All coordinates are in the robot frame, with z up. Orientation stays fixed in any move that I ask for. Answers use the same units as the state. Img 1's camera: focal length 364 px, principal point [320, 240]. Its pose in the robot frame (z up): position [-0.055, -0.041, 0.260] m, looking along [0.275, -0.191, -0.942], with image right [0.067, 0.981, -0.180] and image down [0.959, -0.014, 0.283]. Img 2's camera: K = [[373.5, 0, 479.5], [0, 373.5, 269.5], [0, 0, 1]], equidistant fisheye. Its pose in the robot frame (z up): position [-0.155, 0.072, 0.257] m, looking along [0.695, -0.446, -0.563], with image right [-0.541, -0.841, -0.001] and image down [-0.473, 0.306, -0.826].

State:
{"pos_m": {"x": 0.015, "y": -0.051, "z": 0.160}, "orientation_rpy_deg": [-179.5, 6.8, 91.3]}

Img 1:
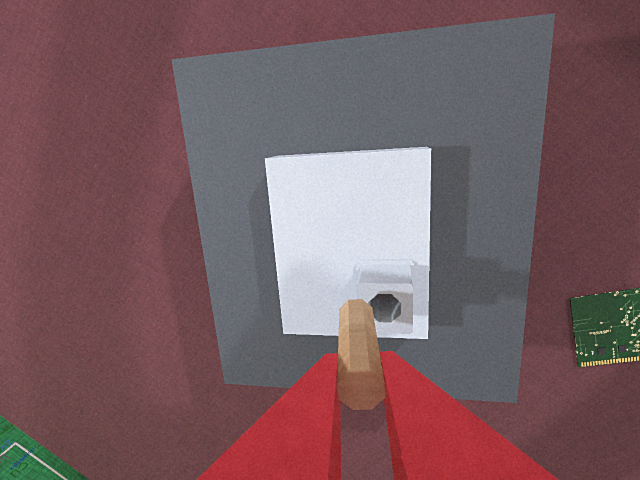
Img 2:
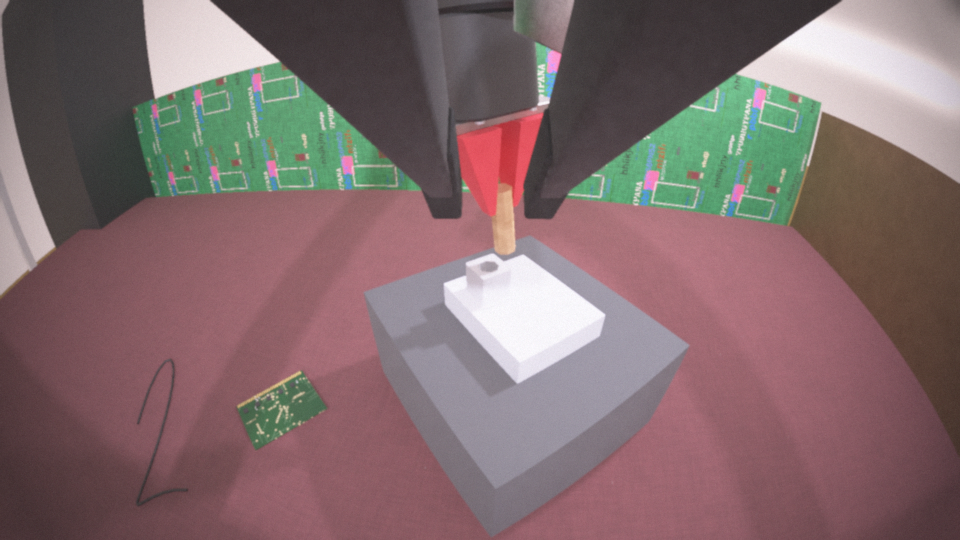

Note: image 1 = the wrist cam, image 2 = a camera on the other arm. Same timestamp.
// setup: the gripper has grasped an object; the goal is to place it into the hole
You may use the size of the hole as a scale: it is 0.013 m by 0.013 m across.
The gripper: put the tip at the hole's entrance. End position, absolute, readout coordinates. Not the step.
{"x": 0.018, "y": -0.040, "z": 0.149}

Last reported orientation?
[-179.5, 6.8, 91.3]

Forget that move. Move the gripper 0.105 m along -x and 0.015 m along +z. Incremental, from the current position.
{"x": -0.105, "y": 0.000, "z": 0.015}
